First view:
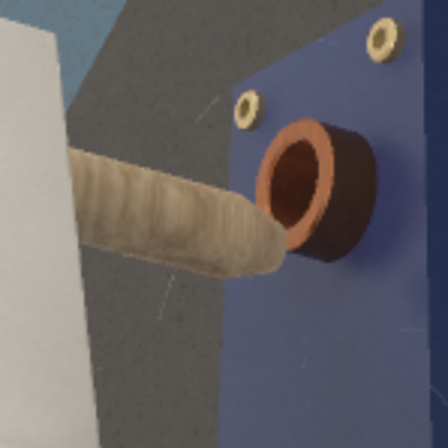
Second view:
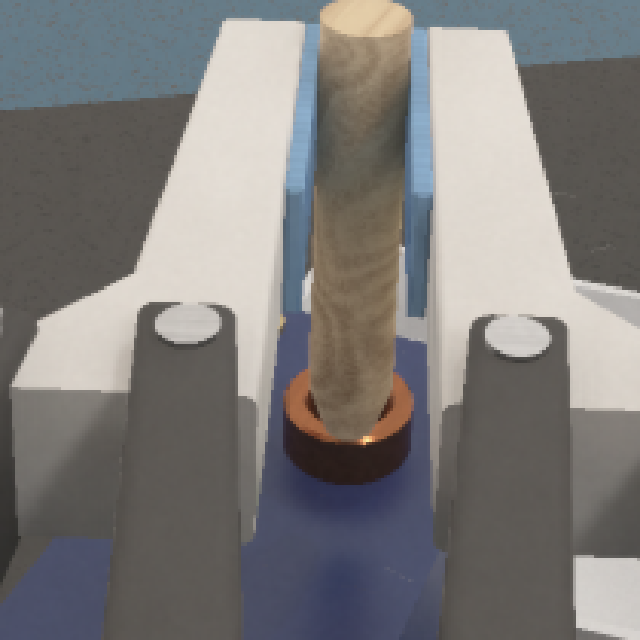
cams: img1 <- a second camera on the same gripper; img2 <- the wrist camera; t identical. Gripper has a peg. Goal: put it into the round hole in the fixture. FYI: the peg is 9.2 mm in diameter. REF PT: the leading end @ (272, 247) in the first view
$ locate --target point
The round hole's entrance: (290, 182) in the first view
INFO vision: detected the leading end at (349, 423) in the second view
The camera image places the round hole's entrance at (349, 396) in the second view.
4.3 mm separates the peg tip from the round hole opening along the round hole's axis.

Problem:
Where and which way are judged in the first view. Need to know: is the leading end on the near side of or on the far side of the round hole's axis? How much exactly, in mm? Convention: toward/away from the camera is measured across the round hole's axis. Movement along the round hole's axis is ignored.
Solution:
Near side, 6.7 mm
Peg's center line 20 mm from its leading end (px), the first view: (107, 204)
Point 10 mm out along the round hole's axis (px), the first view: (213, 161)
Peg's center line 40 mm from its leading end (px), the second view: (362, 101)
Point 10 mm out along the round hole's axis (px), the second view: (352, 325)
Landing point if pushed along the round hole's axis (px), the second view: (347, 455)
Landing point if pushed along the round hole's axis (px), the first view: (306, 256)
